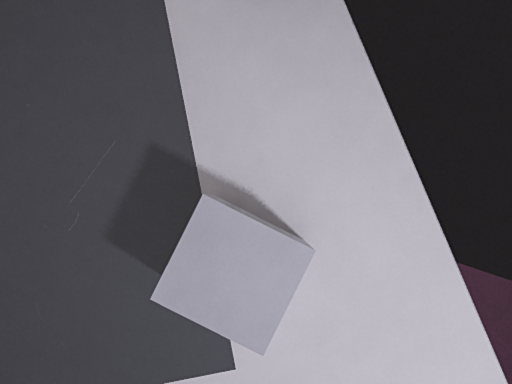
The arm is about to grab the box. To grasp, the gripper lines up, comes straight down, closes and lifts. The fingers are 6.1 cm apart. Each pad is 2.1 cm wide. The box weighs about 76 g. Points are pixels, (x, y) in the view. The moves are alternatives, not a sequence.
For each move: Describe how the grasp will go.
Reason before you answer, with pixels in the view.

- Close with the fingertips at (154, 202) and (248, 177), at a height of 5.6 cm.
Way in: clear.
Between the pads: nothing. They close 0.6 cm short of it.
Answer: The fingers miss it, and close on air.

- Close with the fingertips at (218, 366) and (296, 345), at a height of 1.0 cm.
Way in: clear.
Between the pads: nothing. They close 0.6 cm to the side of it.
Answer: The fingers miss it, and close on air.
